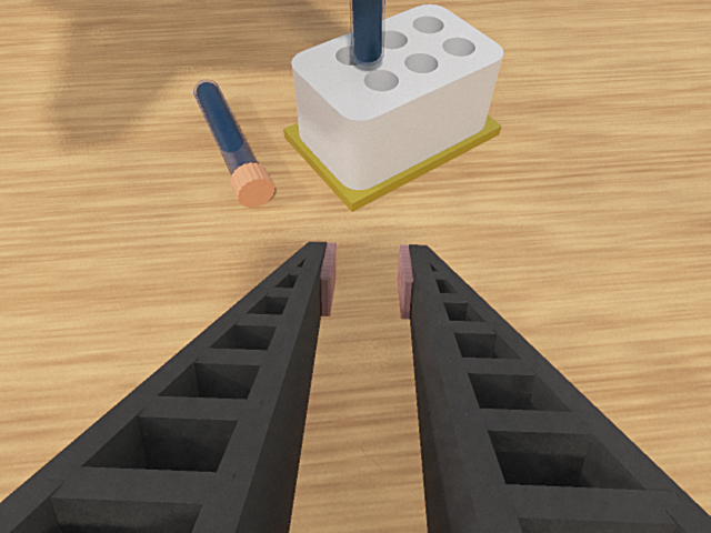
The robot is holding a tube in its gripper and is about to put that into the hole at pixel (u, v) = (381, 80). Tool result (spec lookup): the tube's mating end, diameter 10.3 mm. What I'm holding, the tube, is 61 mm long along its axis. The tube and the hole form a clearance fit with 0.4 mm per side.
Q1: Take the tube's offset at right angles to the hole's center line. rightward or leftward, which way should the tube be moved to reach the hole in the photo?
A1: rightward

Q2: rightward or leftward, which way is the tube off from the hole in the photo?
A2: leftward

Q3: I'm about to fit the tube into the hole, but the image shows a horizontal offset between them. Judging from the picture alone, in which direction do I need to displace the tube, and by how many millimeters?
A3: Right, 4 mm.

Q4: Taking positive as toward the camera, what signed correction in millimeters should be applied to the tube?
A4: +7 mm

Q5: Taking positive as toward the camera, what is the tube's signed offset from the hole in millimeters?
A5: -7 mm

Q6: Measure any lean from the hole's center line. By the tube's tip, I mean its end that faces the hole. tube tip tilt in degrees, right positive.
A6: 2
